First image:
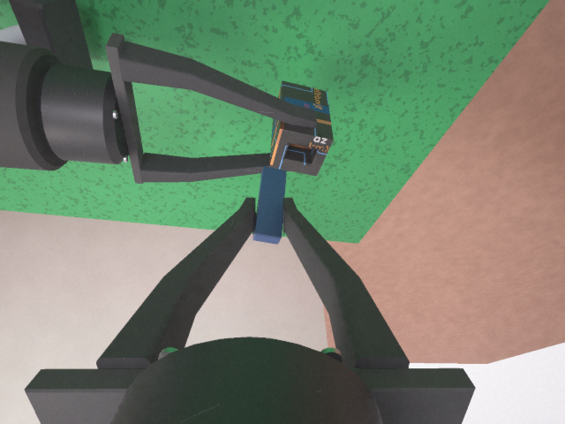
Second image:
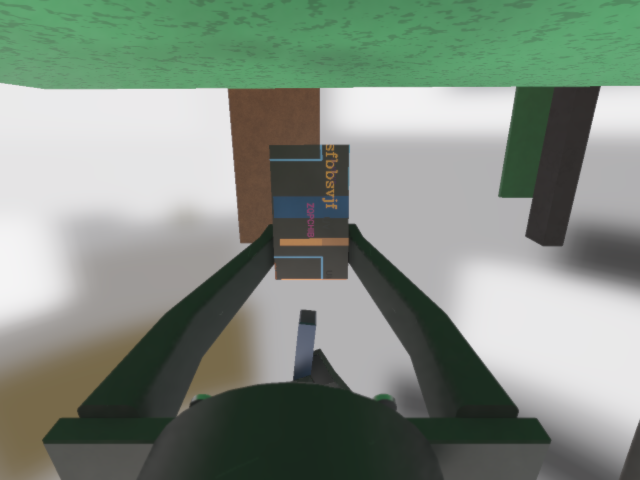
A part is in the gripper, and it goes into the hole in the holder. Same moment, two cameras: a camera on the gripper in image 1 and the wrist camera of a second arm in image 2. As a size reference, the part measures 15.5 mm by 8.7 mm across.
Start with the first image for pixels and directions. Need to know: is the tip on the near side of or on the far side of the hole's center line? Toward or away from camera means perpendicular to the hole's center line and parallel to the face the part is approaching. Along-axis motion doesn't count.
Near side

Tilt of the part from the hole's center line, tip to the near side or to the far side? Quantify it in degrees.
Near side, 6.1°

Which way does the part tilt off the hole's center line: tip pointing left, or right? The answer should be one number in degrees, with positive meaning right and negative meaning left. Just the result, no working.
+2.6

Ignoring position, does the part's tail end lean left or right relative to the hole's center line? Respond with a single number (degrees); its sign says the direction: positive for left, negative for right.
+2.6

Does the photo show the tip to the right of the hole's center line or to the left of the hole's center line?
Left

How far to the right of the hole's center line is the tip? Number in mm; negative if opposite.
-18.4

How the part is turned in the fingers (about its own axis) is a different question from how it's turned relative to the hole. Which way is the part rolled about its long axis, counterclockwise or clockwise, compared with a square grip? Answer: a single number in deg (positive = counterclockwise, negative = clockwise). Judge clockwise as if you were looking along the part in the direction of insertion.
-12.6
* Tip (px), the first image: (274, 171)
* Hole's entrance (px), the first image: (300, 155)
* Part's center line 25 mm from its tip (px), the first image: (270, 202)
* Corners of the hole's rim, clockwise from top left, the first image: (289, 144), (318, 150), (311, 165), (284, 159)
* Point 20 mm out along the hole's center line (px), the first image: (301, 174)
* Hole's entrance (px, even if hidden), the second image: (312, 266)
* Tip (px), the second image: (308, 316)
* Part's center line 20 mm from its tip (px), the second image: (304, 350)
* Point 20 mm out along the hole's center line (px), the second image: (313, 300)
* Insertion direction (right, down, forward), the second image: [-0.01, -0.96, -0.26]
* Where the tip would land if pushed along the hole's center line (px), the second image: (307, 279)
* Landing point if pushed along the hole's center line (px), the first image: (275, 152)

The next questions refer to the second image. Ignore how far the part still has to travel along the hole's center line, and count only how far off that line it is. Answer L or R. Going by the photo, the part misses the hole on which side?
L

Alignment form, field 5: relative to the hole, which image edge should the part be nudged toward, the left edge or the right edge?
Right edge
